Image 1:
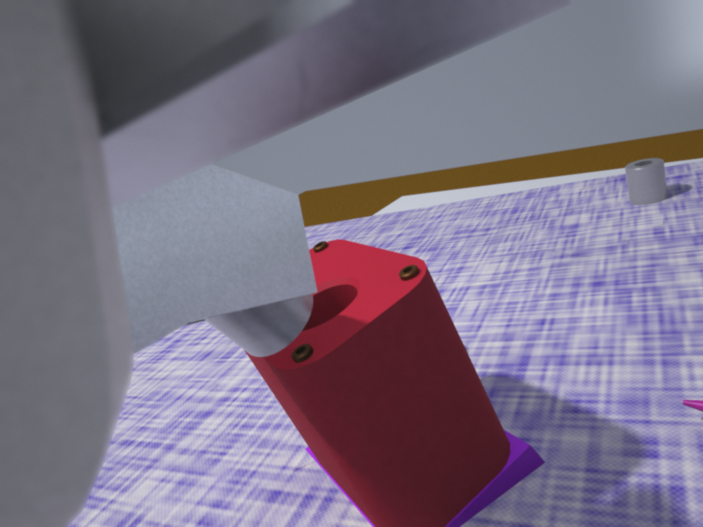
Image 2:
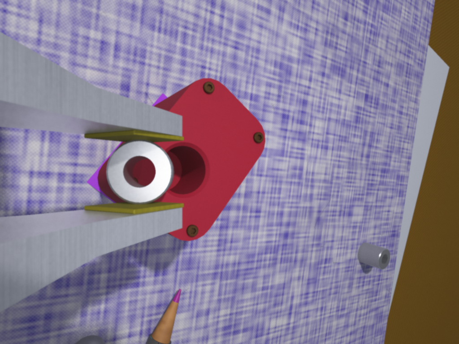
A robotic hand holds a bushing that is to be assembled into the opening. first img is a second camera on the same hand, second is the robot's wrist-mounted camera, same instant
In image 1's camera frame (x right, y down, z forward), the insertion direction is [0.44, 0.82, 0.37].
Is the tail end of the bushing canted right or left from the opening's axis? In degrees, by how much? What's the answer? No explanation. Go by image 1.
left, 13°
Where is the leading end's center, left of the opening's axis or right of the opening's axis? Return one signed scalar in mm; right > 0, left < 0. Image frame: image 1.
-9.2
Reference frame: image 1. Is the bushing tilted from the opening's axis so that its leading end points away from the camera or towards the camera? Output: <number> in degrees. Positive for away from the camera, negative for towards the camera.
16
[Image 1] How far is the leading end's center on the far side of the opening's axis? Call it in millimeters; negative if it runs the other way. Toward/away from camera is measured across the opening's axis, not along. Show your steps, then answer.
Image 1: leading end at (276, 317), opening at (320, 303)
Image 2: leading end at (146, 172), opening at (184, 170)
Let g be the gap along the axis, d the offset away from image 1's camera, and s the offset to the right in image 1
s ≈ -9.2 mm
In image 1 it looks 1.8 mm out along the axis: 0.92 g + 0.4 d + 0.02 s = 1.8
In image 2 it looks 0.6 mm across the axis (down is positive): -0.62 d + 0.79 s = 0.6
Solving: g = 7.7 mm, d = -12.7 mm
=> -12.7
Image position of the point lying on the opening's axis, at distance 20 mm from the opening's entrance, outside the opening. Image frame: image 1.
(276, 227)
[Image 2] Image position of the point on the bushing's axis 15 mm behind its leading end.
(141, 171)
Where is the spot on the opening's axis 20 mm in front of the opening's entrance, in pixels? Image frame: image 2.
(207, 169)
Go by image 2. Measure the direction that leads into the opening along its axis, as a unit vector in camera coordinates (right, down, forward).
[-0.47, 0.00, 0.88]
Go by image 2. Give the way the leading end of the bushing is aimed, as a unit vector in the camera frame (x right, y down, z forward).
[-0.13, 0.01, 0.99]
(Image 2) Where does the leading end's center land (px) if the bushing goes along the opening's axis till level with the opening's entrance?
(140, 172)
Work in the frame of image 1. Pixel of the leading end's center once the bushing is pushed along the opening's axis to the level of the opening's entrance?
(295, 347)
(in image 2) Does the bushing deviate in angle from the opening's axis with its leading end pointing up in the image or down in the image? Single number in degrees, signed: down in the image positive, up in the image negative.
1
